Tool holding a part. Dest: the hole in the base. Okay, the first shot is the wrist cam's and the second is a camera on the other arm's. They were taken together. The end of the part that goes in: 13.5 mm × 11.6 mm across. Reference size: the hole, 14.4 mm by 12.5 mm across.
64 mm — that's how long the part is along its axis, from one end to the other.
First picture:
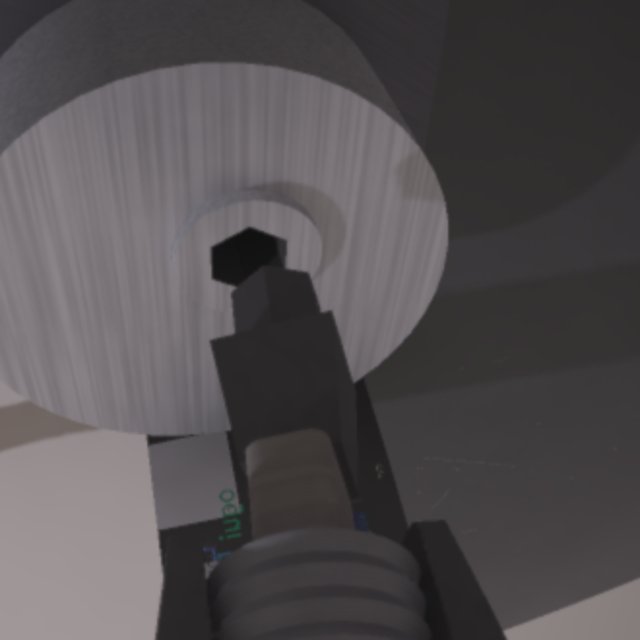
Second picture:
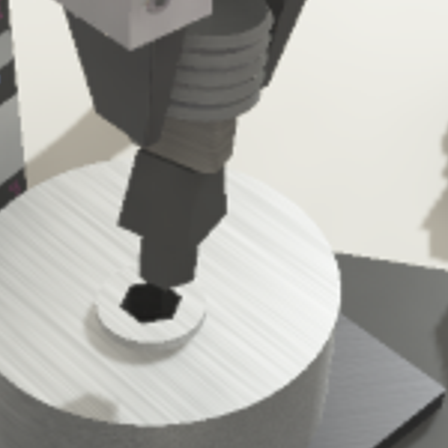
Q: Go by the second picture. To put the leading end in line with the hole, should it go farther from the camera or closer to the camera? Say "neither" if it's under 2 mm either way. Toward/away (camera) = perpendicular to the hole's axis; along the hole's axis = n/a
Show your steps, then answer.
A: The second picture: leading end at [166, 270], hole at [151, 301]
The first picture: leading end at [275, 296], hole at [248, 259]
Let g be the gap along the axis, d the offset away from the second picture's camera, and s the offset to the right in the second picture
s ≈ 3.3 mm
In the second picture it looks 6.7 mm out along the axis: 0.7 g + 0.72 d - 0.01 s = 6.7
In the first picture it looks 2.4 mm across the axis (right is positive): -0.82 d - 0.58 s = 2.4
Solving: g = 15.0 mm, d = -5.3 mm
Final answer: farther

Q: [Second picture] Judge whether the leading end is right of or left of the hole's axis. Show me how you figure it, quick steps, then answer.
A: Leading end at [166, 270], hole at [151, 301]
Gap along the axis ≈ 15.1 mm
Pushed straight in, it lands at [166, 319]
Its miss has a component of 15.2 px right
Scale that way ≈ 4.53 px/mm
Offset = 15.2 / 4.53 = 3.4 mm
Final answer: right

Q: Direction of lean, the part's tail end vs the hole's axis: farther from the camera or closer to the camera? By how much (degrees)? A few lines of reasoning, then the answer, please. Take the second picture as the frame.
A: Leading end at [166, 270]
50 mm back along its center line: [189, 67]
If it were straight, that would be at [167, 74]
The difference has a component of 7.6 px farther from the camera
At about 3.28 px/mm, that's 7.6 / 3.28 = 2.3 mm
Its tail end leans asin(2.3 / 50) = 3° that way, so its leading end points closer to the camera
Final answer: 3 deg farther

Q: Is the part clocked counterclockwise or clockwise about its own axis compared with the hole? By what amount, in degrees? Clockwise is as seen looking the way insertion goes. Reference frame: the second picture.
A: 17 deg counterclockwise

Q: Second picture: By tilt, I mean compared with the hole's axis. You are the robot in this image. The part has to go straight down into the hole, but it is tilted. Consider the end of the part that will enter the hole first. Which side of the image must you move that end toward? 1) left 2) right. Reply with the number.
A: 2

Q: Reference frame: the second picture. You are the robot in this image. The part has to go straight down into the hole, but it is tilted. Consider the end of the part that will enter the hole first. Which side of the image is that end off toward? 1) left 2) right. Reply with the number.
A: 1
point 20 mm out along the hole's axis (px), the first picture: [272, 349]
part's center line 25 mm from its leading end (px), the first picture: [295, 432]
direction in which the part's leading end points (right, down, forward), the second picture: [-0.05, 0.70, 0.72]
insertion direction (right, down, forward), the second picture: [0.03, 0.67, 0.75]
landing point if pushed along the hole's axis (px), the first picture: [256, 230]

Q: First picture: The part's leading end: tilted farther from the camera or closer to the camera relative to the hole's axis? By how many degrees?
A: 2 deg farther

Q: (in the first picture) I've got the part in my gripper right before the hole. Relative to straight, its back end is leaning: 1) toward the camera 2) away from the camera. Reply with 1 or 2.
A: 1
